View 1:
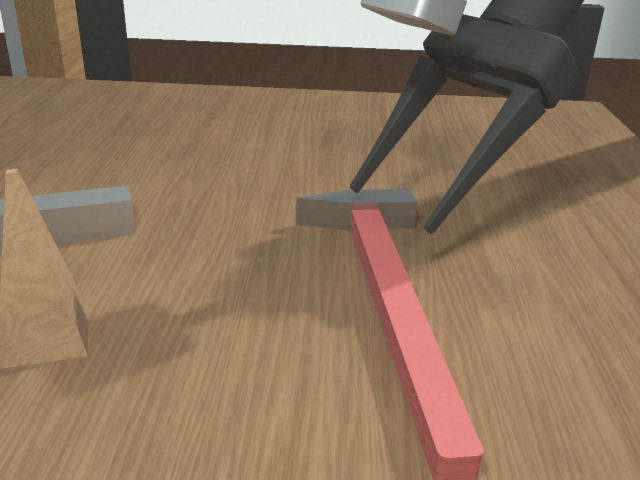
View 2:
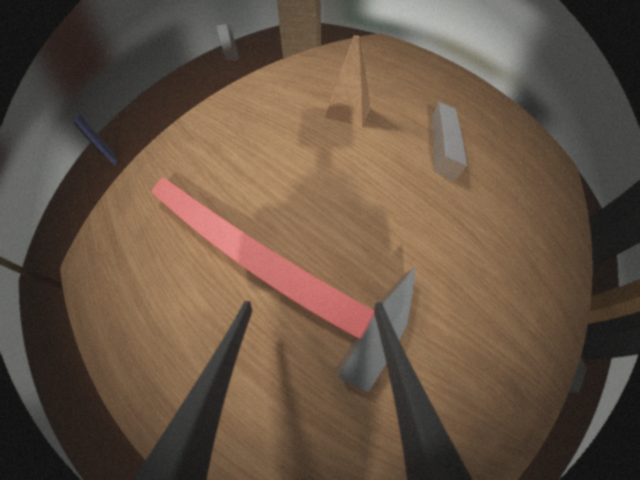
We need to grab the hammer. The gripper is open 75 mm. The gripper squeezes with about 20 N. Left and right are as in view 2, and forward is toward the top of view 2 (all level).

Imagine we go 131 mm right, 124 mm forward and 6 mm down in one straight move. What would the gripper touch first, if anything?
Nothing
